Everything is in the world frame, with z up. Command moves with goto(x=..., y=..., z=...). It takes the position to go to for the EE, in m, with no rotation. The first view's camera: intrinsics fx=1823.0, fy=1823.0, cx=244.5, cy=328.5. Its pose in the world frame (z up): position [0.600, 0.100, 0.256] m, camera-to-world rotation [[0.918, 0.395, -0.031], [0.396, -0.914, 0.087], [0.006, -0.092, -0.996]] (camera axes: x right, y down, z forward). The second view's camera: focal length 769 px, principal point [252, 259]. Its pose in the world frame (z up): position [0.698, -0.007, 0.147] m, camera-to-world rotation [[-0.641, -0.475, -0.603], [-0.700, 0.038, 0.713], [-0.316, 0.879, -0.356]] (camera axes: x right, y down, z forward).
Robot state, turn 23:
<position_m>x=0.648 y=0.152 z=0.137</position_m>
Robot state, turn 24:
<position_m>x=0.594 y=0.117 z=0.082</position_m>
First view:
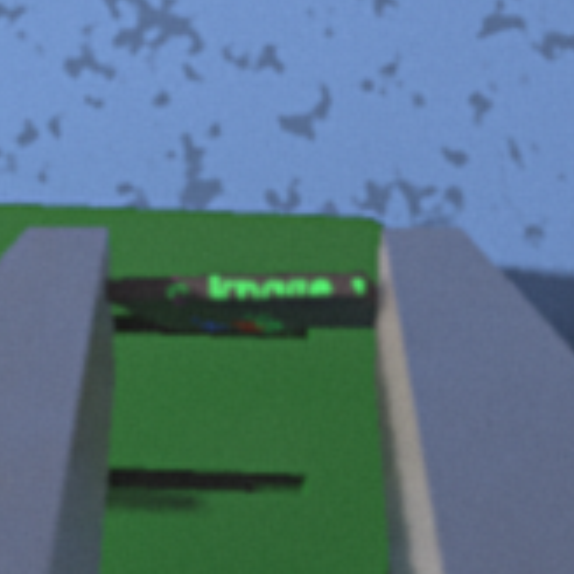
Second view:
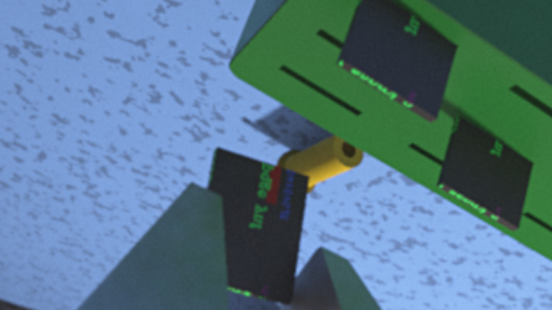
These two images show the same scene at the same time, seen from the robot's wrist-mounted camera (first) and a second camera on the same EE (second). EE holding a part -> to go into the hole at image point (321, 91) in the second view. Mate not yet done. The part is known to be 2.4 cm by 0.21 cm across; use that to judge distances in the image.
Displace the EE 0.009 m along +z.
goto(x=0.594, y=0.117, z=0.091)

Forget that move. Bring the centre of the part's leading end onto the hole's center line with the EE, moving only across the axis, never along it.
goto(x=0.586, y=0.115, z=0.082)

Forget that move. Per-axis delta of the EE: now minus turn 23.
x=-0.054 y=-0.035 z=-0.055

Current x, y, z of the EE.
x=0.594 y=0.117 z=0.082
